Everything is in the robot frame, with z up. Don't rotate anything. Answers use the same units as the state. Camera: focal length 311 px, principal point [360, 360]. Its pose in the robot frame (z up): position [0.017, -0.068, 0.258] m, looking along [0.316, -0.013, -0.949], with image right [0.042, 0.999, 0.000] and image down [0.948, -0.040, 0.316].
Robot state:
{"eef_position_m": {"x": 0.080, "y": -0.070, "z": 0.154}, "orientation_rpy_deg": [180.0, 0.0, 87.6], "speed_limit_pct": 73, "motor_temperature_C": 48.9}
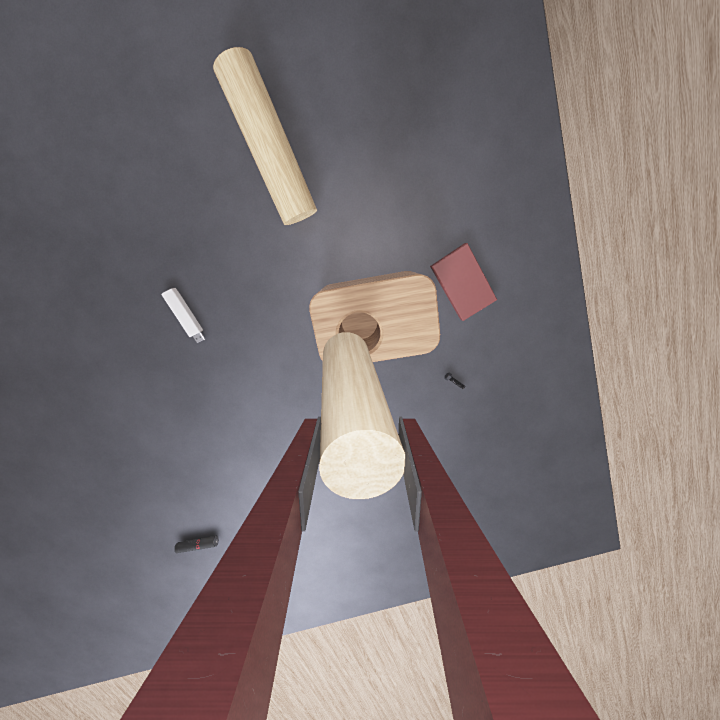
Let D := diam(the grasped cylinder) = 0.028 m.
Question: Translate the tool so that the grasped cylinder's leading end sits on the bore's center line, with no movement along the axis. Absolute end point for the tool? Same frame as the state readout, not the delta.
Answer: {"x": 0.073, "y": -0.061, "z": 0.154}
